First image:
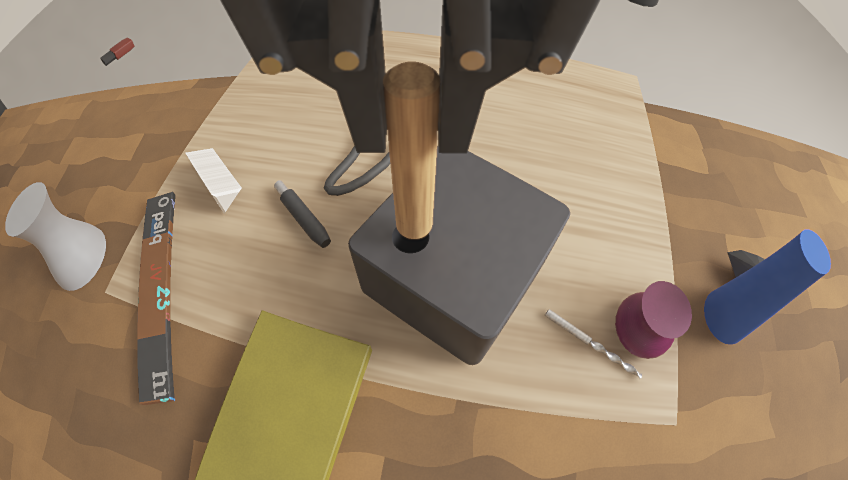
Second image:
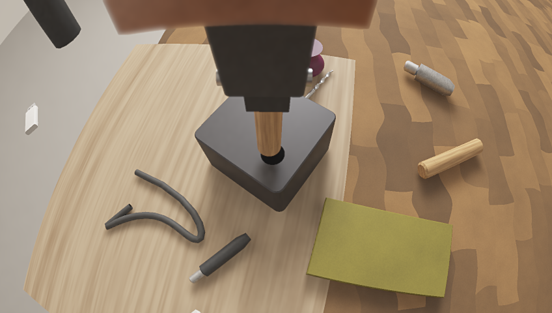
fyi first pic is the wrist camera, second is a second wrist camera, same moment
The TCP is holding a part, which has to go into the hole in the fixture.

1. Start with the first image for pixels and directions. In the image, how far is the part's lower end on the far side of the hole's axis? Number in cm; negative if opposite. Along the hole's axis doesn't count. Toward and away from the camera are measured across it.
0.16
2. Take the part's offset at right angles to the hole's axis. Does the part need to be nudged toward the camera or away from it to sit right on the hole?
Toward it
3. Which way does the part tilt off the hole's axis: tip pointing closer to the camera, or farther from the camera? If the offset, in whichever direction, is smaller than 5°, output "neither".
neither
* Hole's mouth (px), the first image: (410, 236)
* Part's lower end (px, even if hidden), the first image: (414, 224)
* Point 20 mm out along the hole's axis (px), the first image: (409, 206)
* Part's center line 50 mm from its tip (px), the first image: (412, 133)
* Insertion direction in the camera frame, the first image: [0.00, 0.52, 0.86]
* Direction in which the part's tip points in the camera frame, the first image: [0.00, 0.46, 0.89]
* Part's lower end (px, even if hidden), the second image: (269, 147)
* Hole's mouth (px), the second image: (272, 153)
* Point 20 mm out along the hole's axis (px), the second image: (270, 135)
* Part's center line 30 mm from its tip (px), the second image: (268, 115)
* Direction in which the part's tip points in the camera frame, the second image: [0.00, 0.46, 0.89]
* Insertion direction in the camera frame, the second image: [0.07, 0.46, 0.88]
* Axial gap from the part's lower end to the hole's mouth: 0.58 cm
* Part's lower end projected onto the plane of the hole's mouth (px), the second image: (269, 151)
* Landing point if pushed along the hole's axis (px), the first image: (414, 233)
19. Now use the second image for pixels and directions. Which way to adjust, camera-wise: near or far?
Near.
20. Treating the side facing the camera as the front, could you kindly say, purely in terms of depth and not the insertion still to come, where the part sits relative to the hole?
Behind it
